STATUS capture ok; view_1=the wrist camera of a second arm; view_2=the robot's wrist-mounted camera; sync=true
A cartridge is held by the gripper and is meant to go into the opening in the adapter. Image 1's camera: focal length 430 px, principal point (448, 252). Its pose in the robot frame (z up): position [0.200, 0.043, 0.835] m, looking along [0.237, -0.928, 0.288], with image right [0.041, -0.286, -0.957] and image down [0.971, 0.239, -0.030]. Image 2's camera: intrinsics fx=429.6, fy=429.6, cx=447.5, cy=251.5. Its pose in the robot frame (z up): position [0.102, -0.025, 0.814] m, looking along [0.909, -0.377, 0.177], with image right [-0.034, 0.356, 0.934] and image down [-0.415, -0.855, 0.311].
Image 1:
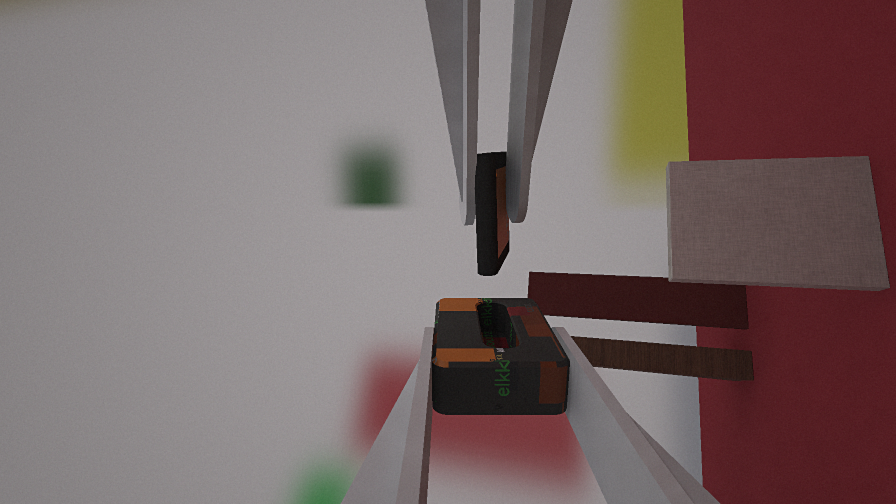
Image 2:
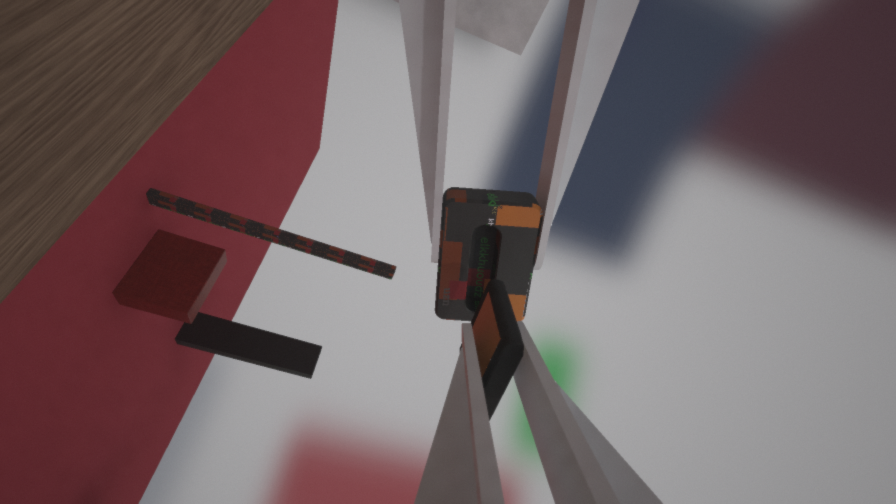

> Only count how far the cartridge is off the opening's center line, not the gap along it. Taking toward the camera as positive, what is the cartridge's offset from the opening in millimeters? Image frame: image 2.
-10.6 mm

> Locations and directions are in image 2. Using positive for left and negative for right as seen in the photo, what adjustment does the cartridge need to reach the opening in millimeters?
-2.7 mm

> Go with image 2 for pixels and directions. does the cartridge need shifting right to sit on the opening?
yes

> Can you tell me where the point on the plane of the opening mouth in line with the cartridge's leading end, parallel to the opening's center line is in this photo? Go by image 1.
(493, 309)

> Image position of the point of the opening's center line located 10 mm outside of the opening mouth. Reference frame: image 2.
(483, 283)

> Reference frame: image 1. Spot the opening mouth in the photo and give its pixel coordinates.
(495, 321)

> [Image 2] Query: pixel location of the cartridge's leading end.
(481, 318)

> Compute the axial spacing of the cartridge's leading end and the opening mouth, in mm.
18.3

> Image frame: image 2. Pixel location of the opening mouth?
(482, 271)

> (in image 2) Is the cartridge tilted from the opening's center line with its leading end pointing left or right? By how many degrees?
3° left

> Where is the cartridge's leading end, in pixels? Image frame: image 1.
(495, 261)

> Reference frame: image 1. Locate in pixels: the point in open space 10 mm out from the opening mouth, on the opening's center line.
(496, 293)

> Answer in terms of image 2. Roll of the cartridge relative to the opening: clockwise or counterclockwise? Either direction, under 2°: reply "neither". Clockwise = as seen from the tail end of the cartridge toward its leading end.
clockwise

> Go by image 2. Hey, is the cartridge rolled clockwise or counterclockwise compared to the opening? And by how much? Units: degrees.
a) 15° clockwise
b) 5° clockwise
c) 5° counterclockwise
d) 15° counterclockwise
a

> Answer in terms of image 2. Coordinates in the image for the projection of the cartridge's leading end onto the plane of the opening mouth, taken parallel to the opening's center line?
(478, 294)

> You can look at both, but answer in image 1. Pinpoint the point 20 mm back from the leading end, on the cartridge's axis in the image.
(493, 206)

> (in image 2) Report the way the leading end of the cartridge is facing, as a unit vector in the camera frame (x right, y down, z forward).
[-0.04, -0.42, 0.91]

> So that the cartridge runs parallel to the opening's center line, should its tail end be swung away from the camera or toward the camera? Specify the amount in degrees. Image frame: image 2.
0°

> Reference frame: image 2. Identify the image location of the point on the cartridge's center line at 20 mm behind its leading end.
(487, 351)

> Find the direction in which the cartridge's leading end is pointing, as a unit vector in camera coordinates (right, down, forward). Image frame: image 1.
[0.05, 0.97, 0.23]

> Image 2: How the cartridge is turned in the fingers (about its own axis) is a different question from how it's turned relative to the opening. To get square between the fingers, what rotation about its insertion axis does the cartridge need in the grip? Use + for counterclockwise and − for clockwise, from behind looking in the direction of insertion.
21°

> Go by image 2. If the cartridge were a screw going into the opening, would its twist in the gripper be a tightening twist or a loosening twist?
It would be a tightening twist of 21 degrees.
